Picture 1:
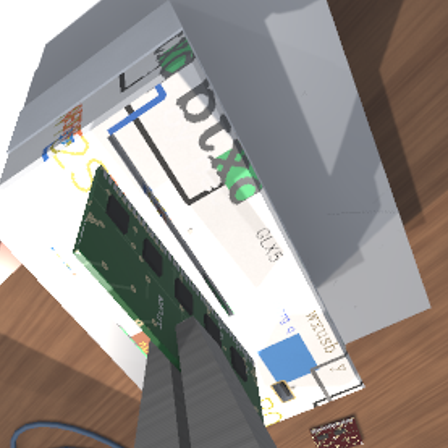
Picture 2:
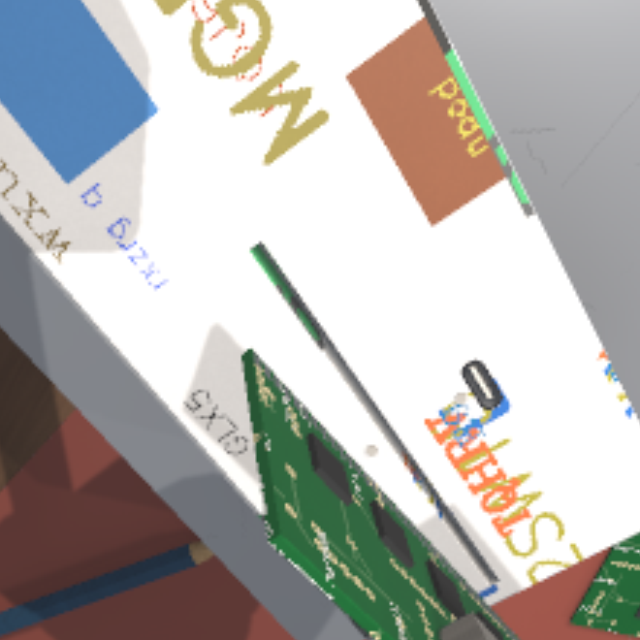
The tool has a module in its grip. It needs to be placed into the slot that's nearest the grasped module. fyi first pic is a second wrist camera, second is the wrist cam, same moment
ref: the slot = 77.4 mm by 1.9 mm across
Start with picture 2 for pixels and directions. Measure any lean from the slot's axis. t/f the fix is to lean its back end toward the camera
true
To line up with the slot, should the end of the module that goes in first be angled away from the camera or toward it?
away
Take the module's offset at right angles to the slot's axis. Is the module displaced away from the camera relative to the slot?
Yes
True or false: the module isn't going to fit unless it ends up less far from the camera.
True
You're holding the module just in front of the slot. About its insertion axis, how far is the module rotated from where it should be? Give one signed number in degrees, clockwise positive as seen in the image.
-4°
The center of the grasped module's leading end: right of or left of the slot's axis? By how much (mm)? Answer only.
Right, 0.9 mm
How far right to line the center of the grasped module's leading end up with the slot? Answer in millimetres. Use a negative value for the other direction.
-0.9
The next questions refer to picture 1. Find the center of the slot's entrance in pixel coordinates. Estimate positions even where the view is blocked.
(179, 237)
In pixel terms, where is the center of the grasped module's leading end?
(184, 275)
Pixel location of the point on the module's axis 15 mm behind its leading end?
(185, 307)
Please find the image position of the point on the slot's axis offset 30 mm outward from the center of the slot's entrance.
(191, 294)
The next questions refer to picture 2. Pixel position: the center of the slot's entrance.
(391, 438)
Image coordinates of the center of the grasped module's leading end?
(410, 527)
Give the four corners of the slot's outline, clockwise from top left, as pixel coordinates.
(256, 257), (266, 250), (496, 577), (487, 582)
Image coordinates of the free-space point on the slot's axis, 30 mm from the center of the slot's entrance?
(407, 542)
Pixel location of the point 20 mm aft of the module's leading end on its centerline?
(438, 614)
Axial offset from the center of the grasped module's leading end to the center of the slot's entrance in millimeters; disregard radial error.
23.5 mm
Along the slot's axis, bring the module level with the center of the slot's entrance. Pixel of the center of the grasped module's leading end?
(398, 448)
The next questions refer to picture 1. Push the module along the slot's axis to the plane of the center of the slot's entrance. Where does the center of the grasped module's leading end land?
(175, 231)
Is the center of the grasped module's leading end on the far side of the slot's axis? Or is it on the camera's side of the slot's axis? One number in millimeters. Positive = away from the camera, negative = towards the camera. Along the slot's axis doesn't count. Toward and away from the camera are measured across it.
-2.2
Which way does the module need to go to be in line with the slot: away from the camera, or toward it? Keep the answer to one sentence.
It needs to go away from the camera.
